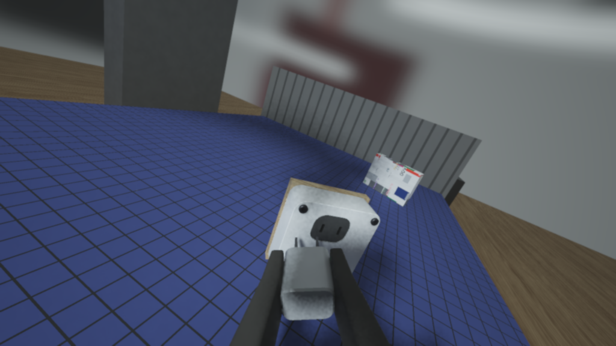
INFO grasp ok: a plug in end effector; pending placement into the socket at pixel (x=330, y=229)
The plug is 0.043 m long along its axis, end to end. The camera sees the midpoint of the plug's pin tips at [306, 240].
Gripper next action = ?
Tilt the plug's tail end 9° to the right and 6° away from the viewer, pivoting on its tip. Roll it 20° clockwise, as seen from its tail end. Shift the plug 17.0 mm to the right and 5.8 mm away from the viewer. Then push it straight in.

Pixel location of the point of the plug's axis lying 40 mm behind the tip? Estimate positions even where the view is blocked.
[307, 299]

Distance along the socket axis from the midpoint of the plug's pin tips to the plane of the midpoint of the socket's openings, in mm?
7.6 mm

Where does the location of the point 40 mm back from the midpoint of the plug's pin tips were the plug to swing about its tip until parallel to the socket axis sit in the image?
[323, 300]

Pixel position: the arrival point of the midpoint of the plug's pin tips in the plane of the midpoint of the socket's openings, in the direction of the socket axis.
[304, 232]

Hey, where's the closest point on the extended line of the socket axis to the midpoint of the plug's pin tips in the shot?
[334, 237]

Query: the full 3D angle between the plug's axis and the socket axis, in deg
11°
